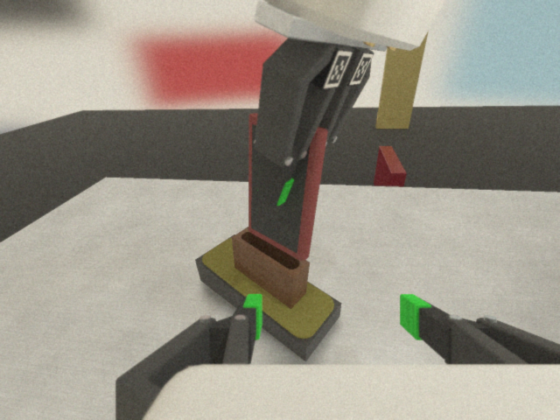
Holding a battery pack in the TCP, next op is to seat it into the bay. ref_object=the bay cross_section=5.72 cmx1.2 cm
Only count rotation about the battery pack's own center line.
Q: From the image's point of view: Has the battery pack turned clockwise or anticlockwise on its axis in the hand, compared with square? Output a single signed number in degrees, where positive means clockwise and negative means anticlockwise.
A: +5
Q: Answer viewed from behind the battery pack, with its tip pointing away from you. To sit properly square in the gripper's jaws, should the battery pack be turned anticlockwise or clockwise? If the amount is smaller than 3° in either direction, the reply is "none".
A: Anticlockwise
